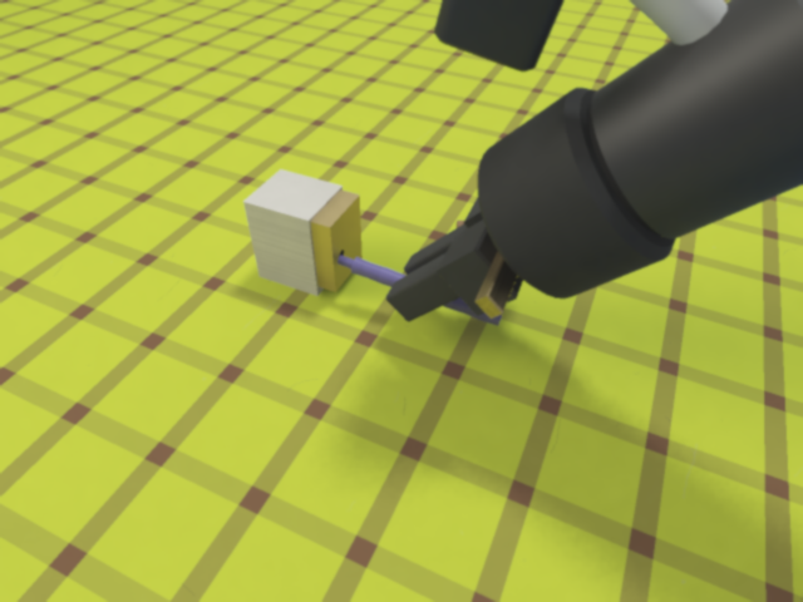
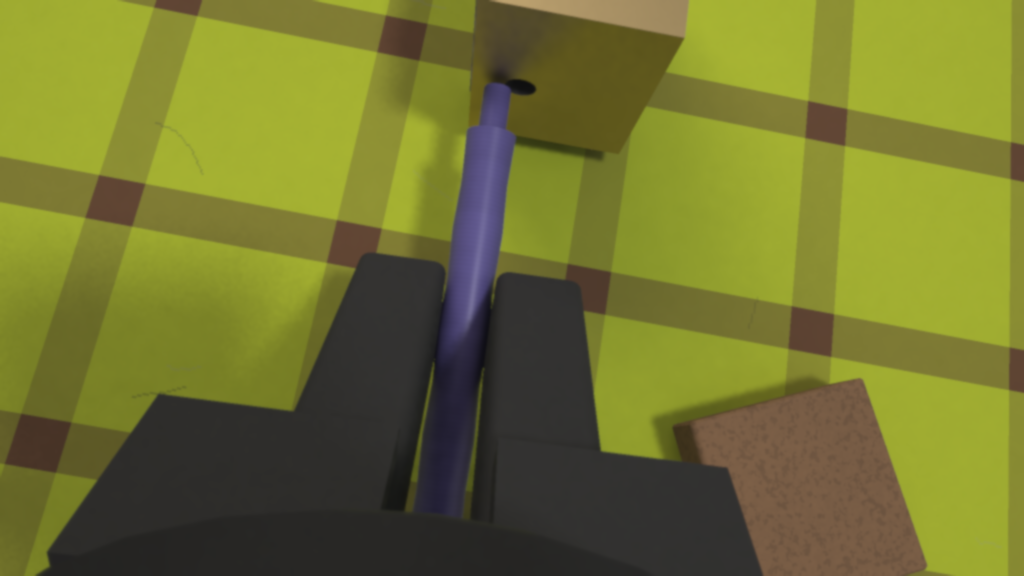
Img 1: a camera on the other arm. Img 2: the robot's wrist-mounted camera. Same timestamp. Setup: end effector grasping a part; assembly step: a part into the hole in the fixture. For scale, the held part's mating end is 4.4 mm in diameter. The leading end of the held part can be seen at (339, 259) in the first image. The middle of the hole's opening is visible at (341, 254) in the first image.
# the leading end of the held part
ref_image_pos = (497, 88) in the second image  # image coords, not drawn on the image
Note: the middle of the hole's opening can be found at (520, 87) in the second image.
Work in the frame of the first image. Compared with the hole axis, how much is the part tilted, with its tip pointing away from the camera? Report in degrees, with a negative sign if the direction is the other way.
-5
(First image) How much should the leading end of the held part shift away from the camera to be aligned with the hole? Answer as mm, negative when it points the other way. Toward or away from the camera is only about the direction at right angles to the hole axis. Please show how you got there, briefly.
The first image: tip at (339, 259), hole at (341, 254)
The second image: tip at (497, 88), hole at (520, 87)
Let g be the gap along the axis, d the offset away from the first image's camera, and s the offset downward in the first image
s ≈ 2.6 mm
In the first image it looks -0.2 mm out along the axis: 0.92 g + 0.4 d = -0.2
In the second image it looks -3.5 mm across the axis (right is positive): 0.71 d - 0.71 s = -3.5
Solving: g = 0.8 mm, d = -2.3 mm
Answer: 2.3
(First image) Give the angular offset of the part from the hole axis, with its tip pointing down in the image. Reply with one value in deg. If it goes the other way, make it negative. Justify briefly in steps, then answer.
Tip at (339, 259)
50 mm back along its center line: (439, 296)
If it were straight, that would be at (439, 290)
The difference has a component of 5.4 px down in the image
At about 2.24 px/mm, that's 5.4 / 2.24 = 2.4 mm
Its rear end leans asin(2.4 / 50) = 3° that way, so its tip points up in the image
Answer: -3
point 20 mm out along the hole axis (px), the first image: (379, 266)
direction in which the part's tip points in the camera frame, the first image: [-0.92, -0.34, 0.19]
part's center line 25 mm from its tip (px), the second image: (476, 240)
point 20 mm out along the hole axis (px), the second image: (500, 203)
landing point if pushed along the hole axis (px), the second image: (498, 83)
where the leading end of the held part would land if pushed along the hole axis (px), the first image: (338, 259)
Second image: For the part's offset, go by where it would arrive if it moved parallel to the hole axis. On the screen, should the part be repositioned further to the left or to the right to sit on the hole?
It should be repositioned further to the right.
